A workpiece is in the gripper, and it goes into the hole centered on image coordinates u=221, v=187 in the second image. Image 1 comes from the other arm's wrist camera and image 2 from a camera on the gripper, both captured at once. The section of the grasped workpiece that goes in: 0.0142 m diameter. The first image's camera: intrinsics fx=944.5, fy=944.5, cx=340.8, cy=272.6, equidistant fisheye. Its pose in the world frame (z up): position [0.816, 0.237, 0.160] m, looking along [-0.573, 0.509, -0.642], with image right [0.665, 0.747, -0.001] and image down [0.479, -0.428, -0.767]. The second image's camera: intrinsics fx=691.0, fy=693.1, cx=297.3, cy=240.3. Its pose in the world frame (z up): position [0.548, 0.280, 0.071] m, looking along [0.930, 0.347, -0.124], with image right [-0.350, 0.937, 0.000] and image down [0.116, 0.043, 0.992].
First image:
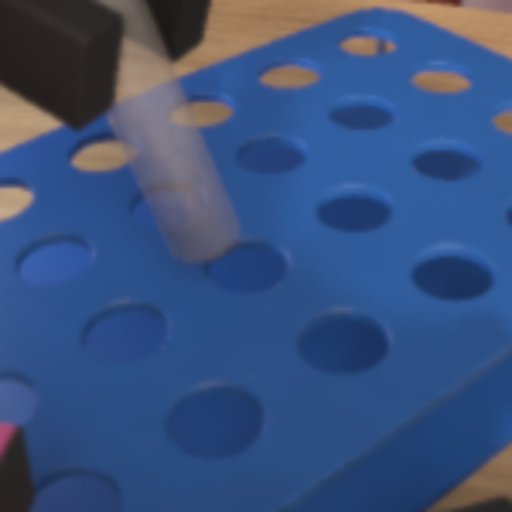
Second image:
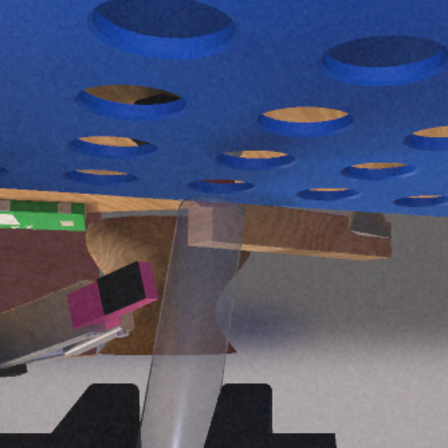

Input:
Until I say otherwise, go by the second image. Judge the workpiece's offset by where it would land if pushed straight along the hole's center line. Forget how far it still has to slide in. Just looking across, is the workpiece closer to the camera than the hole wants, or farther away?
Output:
closer
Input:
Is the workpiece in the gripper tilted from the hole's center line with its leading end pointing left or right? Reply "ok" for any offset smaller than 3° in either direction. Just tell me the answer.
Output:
right
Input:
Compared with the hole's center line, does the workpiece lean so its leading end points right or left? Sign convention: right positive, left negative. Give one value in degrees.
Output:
7
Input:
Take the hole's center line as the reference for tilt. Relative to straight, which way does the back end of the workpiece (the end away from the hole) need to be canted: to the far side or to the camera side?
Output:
Far side
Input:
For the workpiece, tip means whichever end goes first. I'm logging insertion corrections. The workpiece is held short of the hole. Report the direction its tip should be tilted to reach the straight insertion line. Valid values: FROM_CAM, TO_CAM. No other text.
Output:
TO_CAM
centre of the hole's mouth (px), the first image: x=343, y=339
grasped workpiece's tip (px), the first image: x=207, y=243
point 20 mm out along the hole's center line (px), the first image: x=344, y=257
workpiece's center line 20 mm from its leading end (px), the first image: x=169, y=159
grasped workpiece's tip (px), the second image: x=212, y=208
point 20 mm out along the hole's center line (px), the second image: x=220, y=264
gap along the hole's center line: 10.9 mm
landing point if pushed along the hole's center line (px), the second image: x=213, y=158
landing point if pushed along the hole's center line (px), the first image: x=212, y=285
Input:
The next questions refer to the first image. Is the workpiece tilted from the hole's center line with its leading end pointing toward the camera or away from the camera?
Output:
toward
